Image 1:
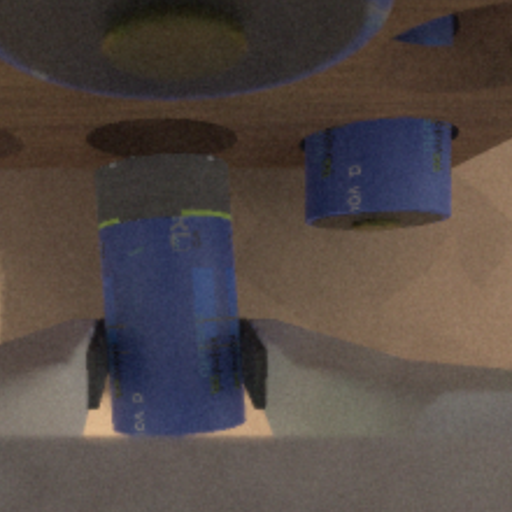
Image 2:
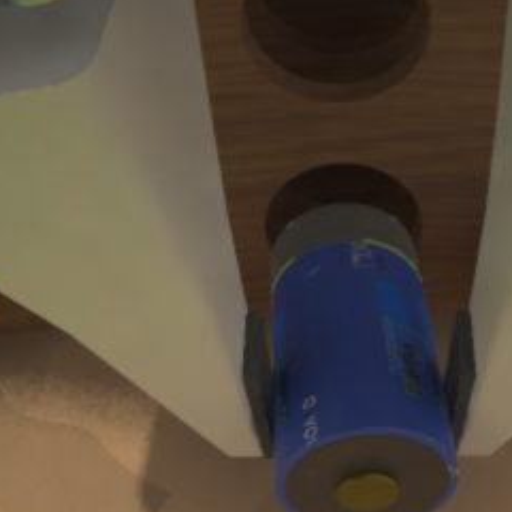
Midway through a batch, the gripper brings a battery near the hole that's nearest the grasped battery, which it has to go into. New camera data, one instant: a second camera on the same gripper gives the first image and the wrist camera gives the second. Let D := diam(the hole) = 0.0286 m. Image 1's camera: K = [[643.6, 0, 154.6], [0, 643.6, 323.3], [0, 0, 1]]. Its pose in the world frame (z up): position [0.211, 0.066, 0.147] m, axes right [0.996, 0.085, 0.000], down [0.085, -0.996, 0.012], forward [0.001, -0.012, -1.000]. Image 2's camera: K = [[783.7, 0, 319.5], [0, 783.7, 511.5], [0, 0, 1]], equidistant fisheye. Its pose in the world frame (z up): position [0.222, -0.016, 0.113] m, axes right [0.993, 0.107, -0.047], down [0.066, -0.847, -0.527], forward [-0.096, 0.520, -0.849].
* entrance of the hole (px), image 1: (161, 141)
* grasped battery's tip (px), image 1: (160, 169)
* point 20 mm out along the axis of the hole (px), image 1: (161, 247)
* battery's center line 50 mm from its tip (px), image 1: (179, 425)
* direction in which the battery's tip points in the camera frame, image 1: [-0.07, -1.00, 0.00]
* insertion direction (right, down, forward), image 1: [0.00, -1.00, -0.01]
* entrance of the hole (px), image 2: (343, 227)
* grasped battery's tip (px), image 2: (343, 260)
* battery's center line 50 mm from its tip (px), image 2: (367, 487)
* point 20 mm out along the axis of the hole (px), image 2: (343, 301)
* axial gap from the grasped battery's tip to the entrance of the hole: 4 mm
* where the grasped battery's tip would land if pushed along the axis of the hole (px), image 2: (343, 244)
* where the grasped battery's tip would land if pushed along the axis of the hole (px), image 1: (160, 146)

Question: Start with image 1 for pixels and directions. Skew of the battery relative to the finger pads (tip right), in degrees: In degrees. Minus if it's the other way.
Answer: -4

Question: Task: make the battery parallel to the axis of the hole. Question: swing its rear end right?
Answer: no

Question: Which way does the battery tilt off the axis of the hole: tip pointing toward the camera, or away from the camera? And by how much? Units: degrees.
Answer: away, 1°

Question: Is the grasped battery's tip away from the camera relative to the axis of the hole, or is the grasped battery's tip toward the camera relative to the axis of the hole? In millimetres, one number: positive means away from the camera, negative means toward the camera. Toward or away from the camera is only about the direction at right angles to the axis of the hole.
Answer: 4

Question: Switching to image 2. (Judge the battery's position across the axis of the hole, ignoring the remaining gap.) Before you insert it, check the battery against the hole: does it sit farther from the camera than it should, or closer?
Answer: Farther

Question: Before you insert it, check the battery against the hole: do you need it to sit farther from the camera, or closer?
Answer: Closer
